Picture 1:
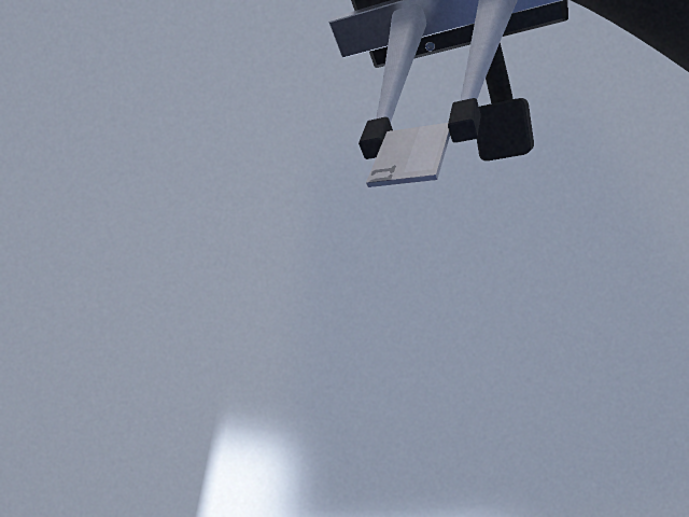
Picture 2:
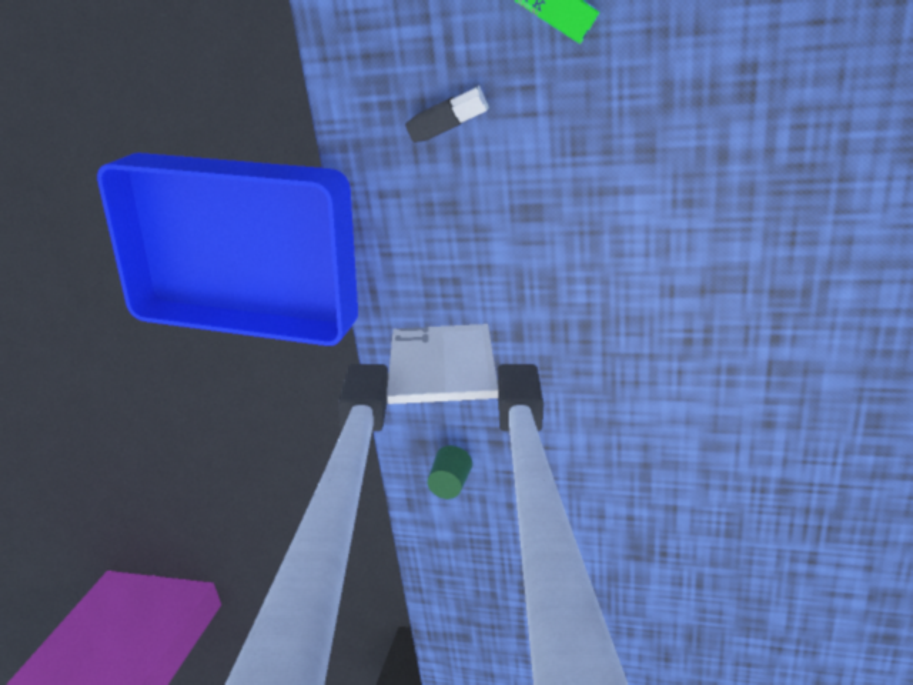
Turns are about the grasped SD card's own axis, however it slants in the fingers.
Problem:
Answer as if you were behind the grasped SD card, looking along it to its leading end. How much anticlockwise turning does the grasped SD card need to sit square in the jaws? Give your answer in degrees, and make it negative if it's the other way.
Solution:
-2
